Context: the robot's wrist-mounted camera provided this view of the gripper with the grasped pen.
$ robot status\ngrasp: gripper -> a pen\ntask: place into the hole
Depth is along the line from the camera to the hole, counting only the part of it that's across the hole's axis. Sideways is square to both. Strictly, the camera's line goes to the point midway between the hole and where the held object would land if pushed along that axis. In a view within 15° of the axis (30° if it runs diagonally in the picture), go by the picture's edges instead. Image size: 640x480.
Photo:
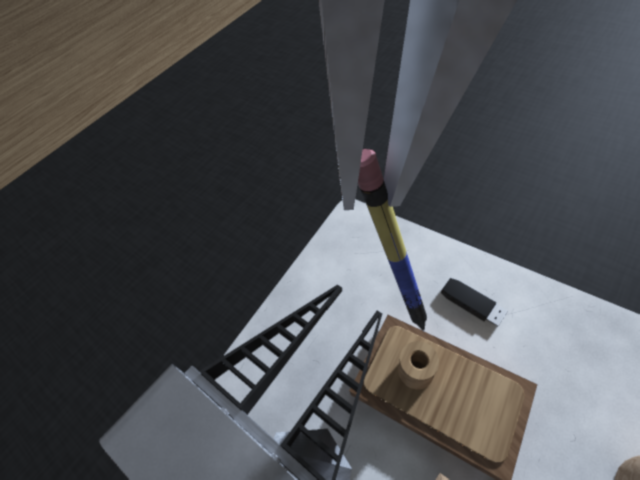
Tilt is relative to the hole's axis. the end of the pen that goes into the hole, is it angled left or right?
right
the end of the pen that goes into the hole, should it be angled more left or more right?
left
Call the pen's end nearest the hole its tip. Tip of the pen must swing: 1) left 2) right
1
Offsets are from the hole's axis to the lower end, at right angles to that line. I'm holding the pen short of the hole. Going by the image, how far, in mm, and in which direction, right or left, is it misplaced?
1.8 mm, left
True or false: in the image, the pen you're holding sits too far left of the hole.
True
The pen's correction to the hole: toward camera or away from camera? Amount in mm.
Toward camera, 4.0 mm.
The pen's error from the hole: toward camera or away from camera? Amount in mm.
Away from camera, 4.0 mm.
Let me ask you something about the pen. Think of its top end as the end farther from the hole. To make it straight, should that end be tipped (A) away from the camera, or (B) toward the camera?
B
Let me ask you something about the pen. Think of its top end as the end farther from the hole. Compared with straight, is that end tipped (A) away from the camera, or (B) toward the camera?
A
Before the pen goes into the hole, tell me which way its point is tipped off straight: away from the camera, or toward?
Toward
